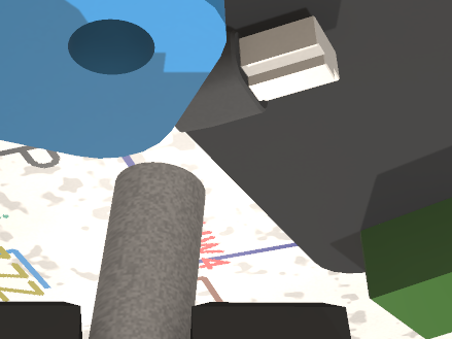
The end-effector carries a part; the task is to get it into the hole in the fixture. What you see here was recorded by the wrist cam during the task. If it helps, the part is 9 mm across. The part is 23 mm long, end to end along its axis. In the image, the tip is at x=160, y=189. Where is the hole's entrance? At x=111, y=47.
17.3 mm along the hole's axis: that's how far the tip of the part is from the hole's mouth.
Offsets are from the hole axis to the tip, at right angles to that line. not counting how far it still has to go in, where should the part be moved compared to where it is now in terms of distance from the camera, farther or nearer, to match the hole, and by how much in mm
nearer, 0.8 mm

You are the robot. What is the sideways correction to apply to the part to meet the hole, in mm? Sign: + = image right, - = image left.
-5.2 mm

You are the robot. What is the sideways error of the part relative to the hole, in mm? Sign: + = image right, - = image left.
+5.2 mm

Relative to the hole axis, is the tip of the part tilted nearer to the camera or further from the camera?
Further

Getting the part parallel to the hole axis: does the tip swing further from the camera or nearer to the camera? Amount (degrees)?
2.9° nearer

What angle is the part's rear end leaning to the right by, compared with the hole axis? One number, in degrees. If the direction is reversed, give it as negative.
-6.9

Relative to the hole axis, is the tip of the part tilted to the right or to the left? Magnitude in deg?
6.9° right

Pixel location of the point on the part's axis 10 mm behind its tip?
x=148, y=280

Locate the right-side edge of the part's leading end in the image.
x=205, y=195

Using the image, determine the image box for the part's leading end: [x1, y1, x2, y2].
[115, 162, 205, 216]

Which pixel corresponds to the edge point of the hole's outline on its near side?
x=110, y=19

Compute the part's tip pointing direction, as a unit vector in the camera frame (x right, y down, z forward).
[0.13, -0.68, 0.72]

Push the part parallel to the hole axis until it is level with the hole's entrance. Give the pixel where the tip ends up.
x=158, y=53
